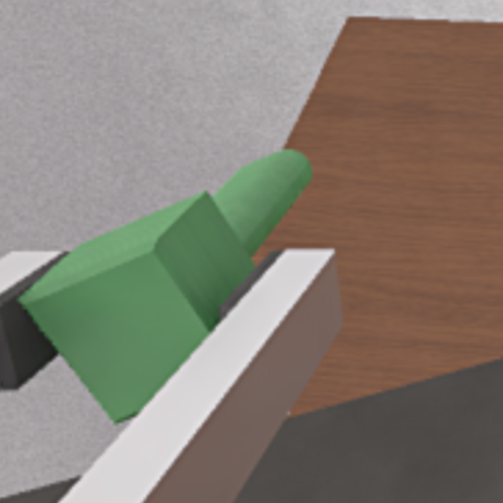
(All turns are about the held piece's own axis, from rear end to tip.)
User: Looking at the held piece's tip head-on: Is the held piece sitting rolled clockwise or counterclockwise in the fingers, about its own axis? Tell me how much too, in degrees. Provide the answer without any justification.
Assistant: Clockwise, 23°
